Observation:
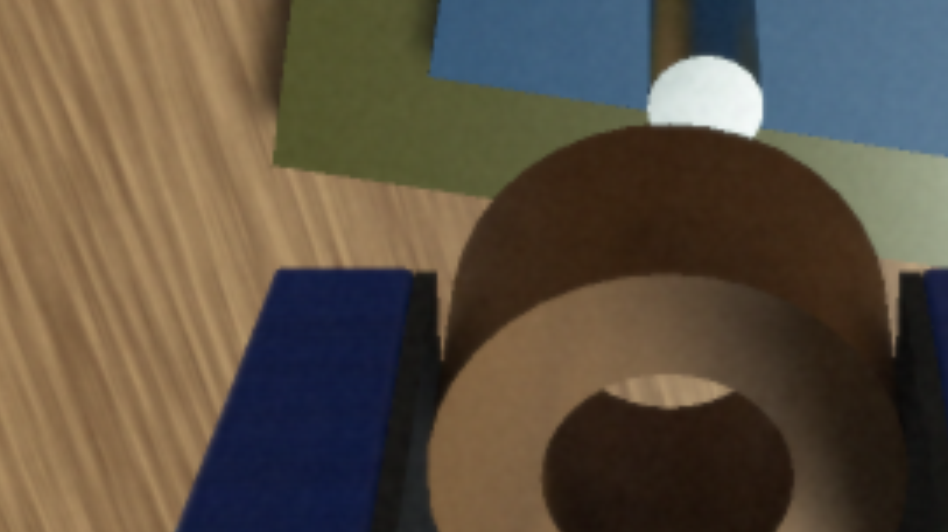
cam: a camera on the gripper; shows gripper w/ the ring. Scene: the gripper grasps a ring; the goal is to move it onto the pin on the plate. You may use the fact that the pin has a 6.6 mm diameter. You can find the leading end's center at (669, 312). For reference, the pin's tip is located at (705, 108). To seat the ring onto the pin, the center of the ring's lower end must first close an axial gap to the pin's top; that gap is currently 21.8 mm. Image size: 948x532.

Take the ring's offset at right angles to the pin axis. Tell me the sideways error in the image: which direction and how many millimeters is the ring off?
Left, 2.1 mm

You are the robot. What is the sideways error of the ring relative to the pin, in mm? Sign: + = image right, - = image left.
-2.1 mm

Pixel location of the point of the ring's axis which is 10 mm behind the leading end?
(668, 427)

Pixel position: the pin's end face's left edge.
(647, 108)

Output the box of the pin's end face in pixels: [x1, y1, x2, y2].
[647, 56, 763, 158]

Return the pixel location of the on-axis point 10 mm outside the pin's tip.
(707, 193)

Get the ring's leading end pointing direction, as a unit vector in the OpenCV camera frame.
[0.01, -0.45, 0.89]

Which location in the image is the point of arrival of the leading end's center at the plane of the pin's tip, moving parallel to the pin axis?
(668, 110)

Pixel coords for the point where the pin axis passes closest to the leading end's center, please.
(711, 309)
